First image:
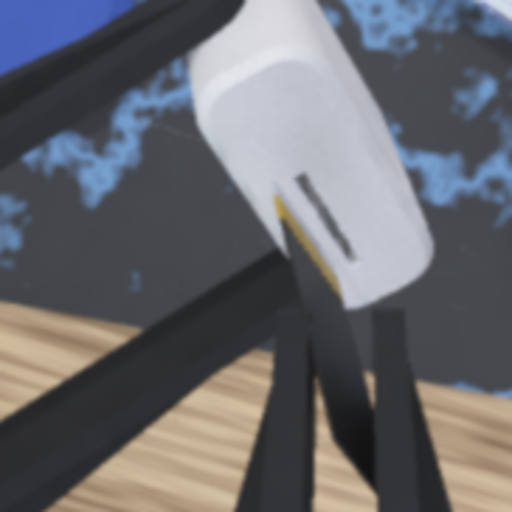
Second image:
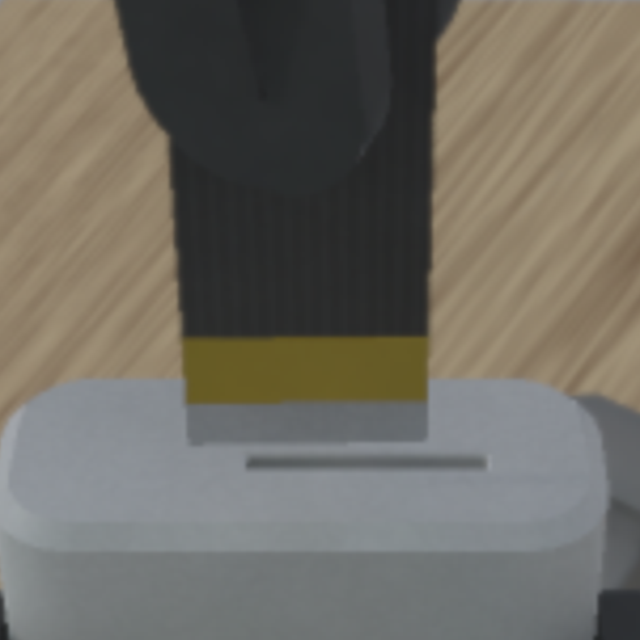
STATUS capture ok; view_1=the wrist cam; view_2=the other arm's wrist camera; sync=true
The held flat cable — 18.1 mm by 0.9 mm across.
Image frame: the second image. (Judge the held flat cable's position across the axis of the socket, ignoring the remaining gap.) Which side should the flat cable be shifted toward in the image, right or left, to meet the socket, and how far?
Right, 4.6 mm
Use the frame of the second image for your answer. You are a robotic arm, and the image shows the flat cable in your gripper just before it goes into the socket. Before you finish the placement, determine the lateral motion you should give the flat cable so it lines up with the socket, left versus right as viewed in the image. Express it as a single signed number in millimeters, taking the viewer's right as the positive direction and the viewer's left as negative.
+4.6 mm
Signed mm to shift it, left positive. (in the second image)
-4.6 mm
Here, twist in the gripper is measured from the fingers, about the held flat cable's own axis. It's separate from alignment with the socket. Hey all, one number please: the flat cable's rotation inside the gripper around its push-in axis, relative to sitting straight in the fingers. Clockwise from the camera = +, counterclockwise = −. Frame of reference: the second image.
-26°
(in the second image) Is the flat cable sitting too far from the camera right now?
No
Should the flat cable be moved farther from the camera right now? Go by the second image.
Yes
